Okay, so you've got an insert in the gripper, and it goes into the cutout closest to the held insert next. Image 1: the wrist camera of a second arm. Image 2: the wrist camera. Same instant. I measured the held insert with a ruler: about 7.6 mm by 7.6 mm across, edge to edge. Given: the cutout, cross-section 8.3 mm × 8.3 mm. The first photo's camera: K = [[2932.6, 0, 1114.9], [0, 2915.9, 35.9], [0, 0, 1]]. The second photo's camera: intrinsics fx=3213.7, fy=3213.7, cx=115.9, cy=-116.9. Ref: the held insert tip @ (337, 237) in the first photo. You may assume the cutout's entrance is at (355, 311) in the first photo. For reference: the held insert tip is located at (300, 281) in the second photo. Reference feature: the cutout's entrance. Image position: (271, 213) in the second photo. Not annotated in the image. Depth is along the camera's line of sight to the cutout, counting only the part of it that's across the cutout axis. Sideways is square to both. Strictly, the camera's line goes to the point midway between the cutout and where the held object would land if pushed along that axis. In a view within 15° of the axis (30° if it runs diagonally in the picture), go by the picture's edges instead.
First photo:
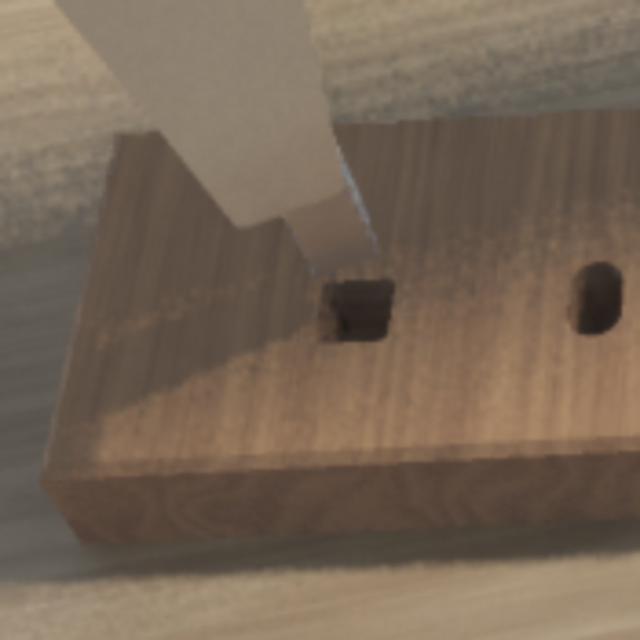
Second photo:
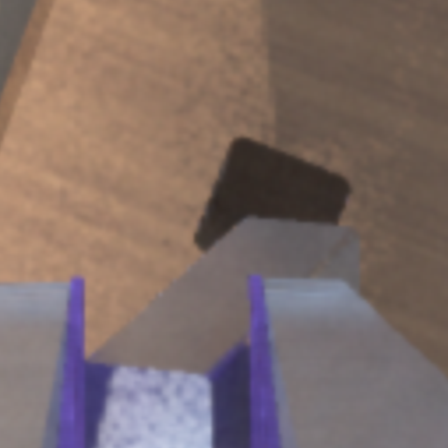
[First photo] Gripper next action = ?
Tilt the insert's back end 11° farther from the camera, pivoting on its tip. Roll it 21° clockwise, as seen from its back end. Move the insert 1.6 mm left and 2.9 mm closer to the camera. Then push it straight in.
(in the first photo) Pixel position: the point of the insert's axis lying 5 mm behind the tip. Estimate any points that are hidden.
(328, 219)
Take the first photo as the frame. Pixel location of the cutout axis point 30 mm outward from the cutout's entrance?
(282, 156)
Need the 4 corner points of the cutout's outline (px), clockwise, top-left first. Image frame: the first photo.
(323, 281), (396, 278), (387, 340), (313, 344)
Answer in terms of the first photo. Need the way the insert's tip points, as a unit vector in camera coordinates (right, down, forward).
[-0.04, 0.47, 0.88]
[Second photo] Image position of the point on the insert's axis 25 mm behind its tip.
(159, 420)
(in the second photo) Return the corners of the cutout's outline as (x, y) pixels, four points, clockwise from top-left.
(234, 131), (355, 181), (309, 295), (189, 246)
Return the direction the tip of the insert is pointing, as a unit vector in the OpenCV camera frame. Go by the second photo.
[0.36, -0.19, 0.91]
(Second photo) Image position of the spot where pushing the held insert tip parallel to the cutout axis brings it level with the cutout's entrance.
(318, 234)
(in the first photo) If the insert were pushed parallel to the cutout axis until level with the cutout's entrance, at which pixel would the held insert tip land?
(359, 286)
